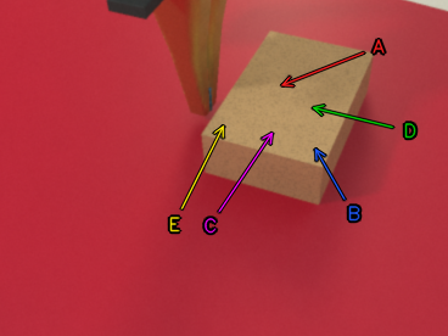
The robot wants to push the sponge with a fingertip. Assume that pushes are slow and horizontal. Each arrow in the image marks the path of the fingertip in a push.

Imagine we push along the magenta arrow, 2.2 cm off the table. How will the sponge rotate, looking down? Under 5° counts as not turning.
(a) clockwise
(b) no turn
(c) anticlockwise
b
